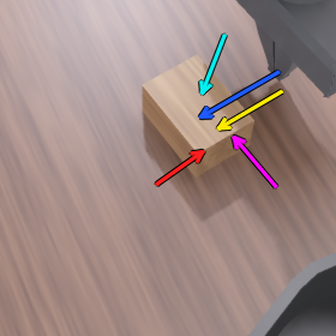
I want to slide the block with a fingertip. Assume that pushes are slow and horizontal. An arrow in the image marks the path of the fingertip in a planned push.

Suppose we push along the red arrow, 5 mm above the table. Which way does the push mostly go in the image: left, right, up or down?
right

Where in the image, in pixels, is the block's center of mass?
(196, 115)

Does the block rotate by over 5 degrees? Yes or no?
Yes
